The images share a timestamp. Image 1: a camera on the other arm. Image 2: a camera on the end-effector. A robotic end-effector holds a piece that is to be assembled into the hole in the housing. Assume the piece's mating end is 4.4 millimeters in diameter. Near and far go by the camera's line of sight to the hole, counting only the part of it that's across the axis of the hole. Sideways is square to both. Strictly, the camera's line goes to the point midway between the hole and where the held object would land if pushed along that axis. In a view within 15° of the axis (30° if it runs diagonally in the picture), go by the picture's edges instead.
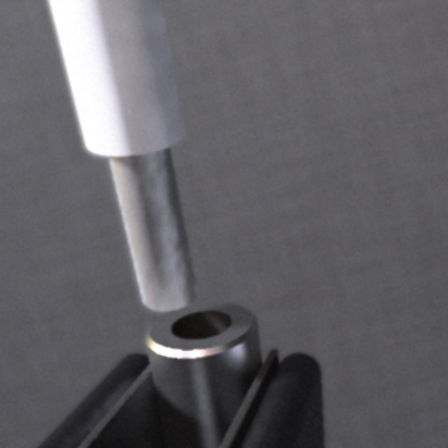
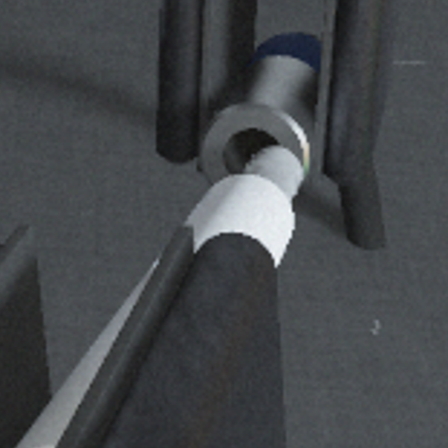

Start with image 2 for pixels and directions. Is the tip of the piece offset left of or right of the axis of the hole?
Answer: right

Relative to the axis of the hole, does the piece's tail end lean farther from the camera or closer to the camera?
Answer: closer

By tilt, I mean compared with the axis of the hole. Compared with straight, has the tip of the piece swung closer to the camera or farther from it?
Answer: farther

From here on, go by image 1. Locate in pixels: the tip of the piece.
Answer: x=170, y=297

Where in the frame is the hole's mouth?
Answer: x=201, y=324

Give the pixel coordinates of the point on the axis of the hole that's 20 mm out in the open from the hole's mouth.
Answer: x=162, y=87

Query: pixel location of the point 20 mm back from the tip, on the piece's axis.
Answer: x=119, y=57

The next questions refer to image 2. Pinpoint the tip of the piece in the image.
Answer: x=275, y=172

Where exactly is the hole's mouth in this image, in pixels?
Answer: x=253, y=157

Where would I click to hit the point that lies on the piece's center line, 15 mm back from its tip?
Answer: x=243, y=223

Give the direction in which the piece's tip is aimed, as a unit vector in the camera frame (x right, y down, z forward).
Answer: [-0.02, -0.21, 0.98]

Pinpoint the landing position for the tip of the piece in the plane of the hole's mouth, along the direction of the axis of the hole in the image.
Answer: x=280, y=162

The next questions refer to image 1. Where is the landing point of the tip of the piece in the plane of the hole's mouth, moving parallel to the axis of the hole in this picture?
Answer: x=175, y=324

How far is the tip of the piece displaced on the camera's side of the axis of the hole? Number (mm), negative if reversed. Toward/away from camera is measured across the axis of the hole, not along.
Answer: -0.9

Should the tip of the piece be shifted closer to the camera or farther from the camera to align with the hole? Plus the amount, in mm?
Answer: closer, 0.9 mm
